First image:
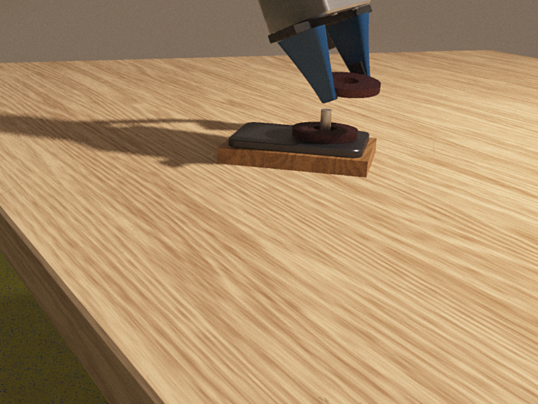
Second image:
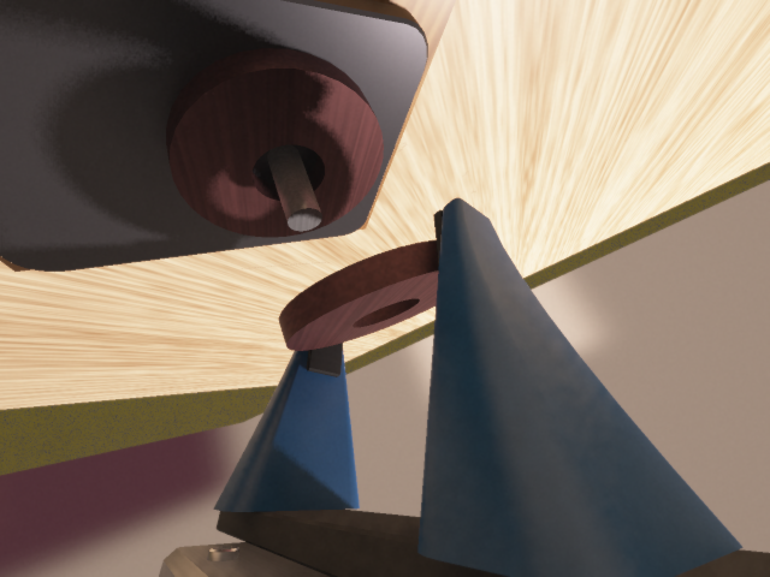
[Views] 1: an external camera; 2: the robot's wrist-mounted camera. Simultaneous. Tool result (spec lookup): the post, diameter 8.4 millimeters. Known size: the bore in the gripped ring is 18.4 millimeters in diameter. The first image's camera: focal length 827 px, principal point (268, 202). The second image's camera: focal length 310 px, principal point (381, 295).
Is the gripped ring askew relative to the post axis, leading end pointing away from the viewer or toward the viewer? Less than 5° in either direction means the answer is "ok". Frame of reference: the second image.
toward
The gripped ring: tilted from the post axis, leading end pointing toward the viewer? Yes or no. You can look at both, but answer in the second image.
yes
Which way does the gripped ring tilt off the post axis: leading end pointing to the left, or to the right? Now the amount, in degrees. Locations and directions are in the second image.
left, 0.1°
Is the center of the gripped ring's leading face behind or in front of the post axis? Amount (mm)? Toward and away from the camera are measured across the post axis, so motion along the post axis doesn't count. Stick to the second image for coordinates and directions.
behind, 13 mm
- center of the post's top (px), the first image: (326, 109)
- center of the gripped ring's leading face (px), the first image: (345, 88)
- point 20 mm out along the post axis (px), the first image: (328, 83)
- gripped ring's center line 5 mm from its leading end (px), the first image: (346, 82)
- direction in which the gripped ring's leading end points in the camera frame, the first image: [-0.07, 0.92, 0.39]
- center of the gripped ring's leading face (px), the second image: (377, 291)
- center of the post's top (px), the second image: (305, 220)
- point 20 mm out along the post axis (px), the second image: (330, 292)
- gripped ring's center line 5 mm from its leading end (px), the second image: (384, 308)
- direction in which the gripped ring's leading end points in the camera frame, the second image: [-0.36, -0.90, 0.23]
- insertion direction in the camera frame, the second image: [-0.35, -0.87, 0.34]
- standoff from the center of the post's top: 19 mm
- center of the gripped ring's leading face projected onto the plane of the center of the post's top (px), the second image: (354, 234)
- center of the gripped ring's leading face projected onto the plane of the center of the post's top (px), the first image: (344, 113)
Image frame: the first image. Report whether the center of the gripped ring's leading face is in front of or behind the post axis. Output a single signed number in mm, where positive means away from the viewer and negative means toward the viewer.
-10
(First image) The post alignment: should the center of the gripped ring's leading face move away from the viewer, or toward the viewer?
away
